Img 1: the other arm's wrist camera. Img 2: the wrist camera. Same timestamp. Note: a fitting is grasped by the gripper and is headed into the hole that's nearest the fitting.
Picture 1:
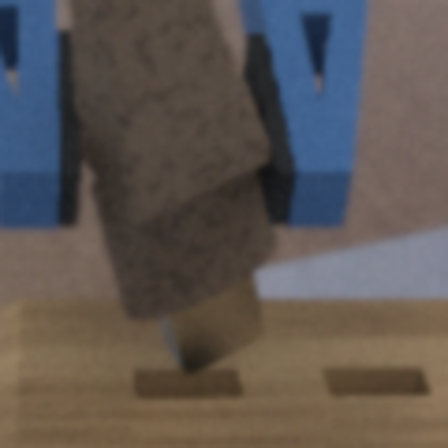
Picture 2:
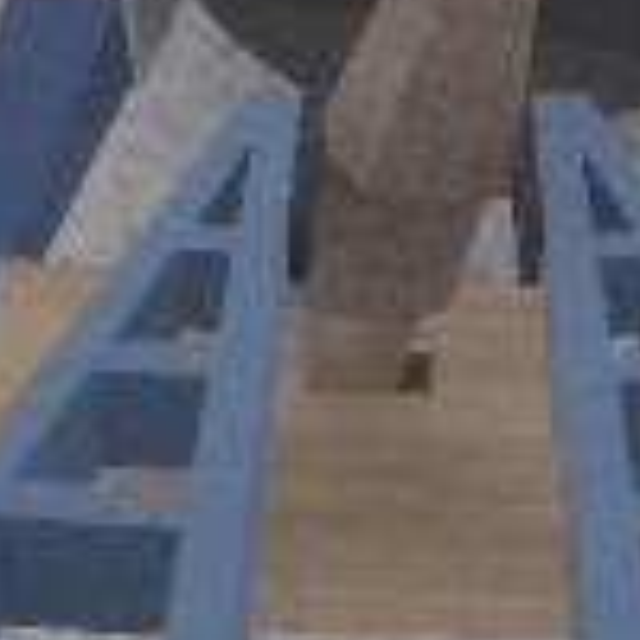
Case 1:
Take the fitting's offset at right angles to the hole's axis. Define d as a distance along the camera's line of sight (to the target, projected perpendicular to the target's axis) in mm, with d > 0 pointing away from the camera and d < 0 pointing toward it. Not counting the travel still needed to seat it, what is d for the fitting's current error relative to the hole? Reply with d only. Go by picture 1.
3
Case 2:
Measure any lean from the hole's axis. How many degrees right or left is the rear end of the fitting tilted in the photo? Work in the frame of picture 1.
12° left.
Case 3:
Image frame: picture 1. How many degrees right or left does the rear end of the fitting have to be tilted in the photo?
12° right.
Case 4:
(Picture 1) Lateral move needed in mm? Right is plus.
-2 mm
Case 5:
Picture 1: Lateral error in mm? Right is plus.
2 mm
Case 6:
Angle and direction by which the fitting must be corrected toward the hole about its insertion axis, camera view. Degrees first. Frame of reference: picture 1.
21° clockwise
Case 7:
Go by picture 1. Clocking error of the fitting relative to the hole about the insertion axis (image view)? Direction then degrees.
CCW 21 deg
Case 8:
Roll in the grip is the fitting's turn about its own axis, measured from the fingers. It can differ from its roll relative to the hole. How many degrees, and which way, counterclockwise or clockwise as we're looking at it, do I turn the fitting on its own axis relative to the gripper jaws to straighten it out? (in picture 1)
22 degrees clockwise
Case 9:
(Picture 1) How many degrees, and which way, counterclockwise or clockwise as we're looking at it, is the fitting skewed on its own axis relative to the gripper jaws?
22 degrees counterclockwise
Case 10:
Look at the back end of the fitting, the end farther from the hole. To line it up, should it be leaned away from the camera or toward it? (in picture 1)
Away
